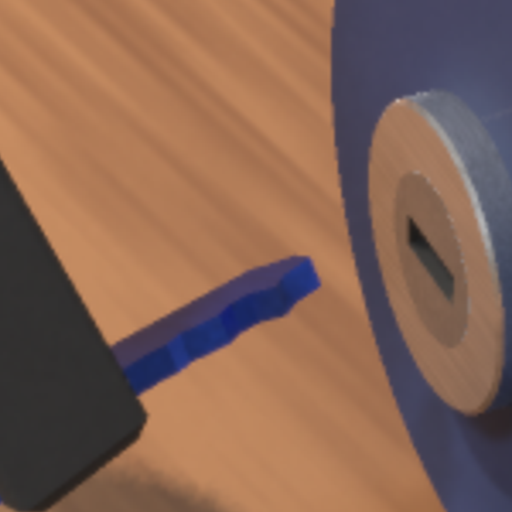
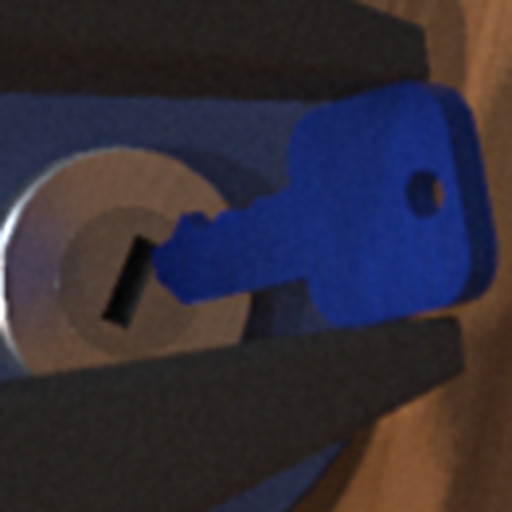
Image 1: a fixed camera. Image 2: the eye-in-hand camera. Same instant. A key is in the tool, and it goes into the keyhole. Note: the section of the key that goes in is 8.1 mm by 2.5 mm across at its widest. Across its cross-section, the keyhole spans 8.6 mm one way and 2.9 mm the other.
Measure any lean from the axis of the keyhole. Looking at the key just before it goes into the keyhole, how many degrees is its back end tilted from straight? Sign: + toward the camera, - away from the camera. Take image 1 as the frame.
+4.5°
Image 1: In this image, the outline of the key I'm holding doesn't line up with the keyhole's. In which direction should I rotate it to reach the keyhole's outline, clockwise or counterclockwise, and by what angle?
Clockwise, 29.6°.
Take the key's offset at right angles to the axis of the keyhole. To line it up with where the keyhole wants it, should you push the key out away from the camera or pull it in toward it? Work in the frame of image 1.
Push out
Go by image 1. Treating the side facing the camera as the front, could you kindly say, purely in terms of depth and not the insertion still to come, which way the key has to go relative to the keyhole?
Toward the back
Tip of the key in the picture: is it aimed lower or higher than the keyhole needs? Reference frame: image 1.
higher
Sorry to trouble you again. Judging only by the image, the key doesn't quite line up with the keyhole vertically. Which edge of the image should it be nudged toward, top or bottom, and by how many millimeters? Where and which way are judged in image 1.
Bottom, 1.7 mm
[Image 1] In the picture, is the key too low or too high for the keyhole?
It's too high in the picture.
